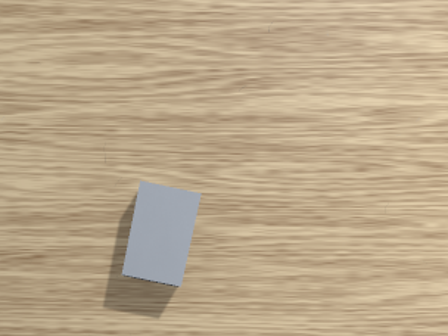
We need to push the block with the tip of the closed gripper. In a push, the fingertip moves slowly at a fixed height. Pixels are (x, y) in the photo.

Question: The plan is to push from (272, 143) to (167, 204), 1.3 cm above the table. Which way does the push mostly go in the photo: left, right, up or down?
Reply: left

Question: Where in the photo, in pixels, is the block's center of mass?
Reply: (159, 236)

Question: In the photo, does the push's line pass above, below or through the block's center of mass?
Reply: Above it

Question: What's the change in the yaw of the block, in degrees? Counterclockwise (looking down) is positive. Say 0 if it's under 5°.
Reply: 14
